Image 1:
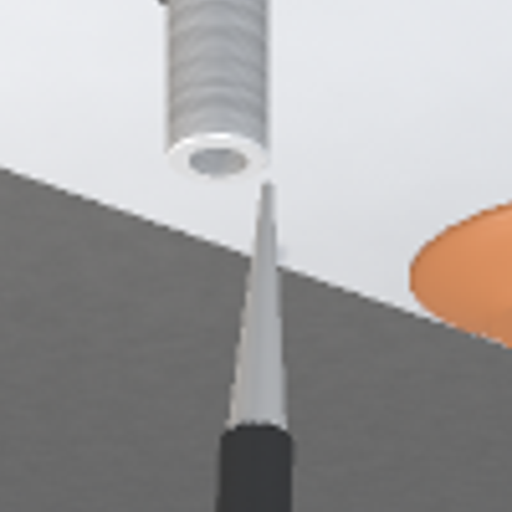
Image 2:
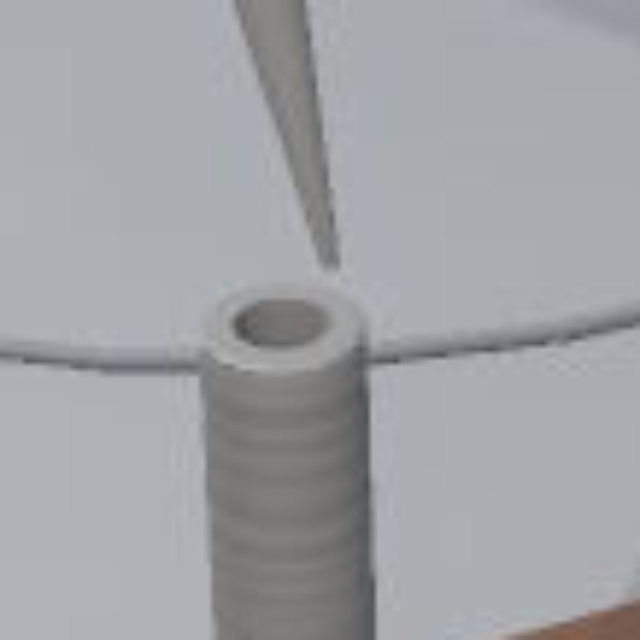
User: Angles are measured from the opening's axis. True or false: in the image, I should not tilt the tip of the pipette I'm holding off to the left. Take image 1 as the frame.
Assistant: False
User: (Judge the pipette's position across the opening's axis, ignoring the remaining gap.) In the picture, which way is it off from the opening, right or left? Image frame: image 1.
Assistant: right
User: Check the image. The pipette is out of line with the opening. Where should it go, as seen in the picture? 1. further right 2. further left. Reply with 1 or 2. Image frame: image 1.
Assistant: 2
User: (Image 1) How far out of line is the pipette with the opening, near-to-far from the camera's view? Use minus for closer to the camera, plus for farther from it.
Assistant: +2 mm
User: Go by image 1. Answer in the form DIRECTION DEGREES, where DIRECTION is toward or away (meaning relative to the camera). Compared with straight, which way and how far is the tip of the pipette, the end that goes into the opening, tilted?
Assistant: away 9
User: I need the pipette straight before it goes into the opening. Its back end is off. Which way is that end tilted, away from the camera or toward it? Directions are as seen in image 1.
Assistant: Toward the camera.
